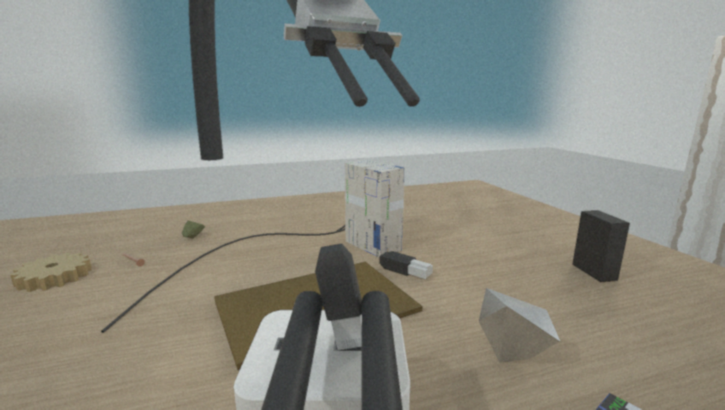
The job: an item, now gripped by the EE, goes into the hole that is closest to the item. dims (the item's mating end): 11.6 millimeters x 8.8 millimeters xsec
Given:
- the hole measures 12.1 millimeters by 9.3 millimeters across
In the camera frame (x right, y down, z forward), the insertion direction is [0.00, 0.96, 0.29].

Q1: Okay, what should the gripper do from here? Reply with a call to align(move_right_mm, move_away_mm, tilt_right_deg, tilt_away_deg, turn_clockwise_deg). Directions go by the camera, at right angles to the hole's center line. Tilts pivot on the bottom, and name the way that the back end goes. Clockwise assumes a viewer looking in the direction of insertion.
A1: align(-0.5, 0.9, 11, 0, 0)
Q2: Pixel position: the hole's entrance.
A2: (350, 344)
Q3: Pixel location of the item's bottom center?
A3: (352, 343)
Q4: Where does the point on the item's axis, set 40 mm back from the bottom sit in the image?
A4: (332, 254)
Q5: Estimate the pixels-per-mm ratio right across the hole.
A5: 2.4
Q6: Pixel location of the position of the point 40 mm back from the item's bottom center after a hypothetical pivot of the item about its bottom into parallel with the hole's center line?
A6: (351, 252)
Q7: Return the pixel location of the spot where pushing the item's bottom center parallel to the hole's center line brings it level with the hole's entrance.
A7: (352, 345)
